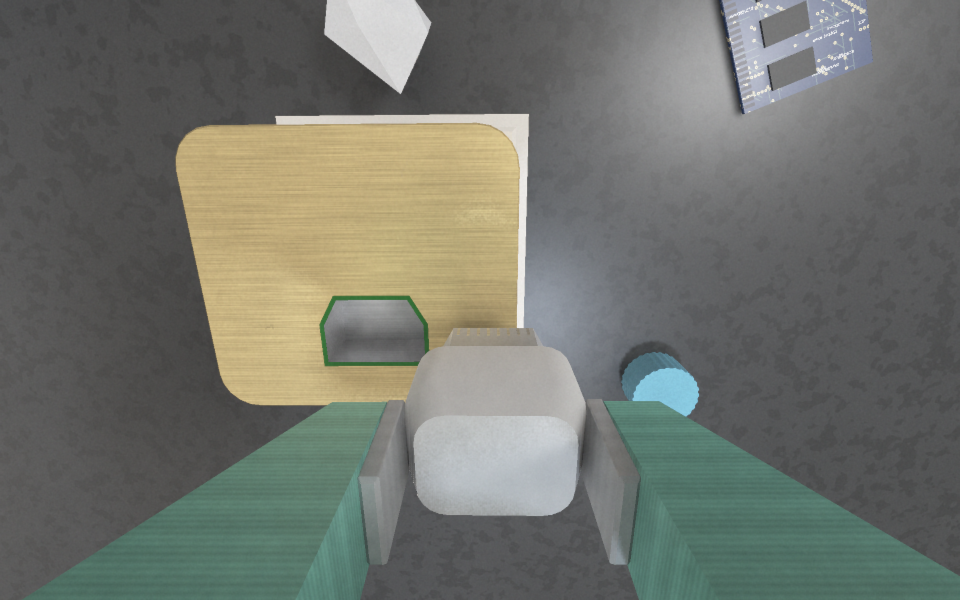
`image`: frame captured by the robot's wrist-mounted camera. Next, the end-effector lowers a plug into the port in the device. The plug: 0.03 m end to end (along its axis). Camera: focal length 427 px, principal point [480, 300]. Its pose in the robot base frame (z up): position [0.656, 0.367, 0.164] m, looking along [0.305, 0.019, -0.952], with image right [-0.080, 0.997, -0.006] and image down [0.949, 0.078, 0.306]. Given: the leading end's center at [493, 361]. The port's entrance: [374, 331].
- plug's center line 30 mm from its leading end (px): [495, 465]
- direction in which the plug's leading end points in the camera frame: [0.02, -0.31, 0.95]
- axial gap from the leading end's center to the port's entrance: 11.1 mm
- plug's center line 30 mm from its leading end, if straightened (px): [498, 465]
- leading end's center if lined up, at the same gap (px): [360, 353]
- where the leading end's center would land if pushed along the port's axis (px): [492, 339]
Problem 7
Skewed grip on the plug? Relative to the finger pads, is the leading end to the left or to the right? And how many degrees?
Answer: right, 1 deg
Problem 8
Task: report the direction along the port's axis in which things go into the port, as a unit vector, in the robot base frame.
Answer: [0.00, 0.00, -1.00]
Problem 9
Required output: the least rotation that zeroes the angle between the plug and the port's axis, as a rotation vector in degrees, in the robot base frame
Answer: [-1, 0, 0]
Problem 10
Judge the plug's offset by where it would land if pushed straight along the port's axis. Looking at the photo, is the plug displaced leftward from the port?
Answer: No
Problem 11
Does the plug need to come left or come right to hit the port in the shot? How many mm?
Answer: Left, 25.1 mm
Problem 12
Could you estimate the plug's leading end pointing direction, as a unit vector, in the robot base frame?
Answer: [0.00, 0.01, -1.00]
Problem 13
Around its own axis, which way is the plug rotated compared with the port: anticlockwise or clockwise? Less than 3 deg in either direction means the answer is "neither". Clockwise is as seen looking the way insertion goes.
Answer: neither
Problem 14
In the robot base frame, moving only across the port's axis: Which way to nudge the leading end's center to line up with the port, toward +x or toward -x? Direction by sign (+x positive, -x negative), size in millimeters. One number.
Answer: +0.4
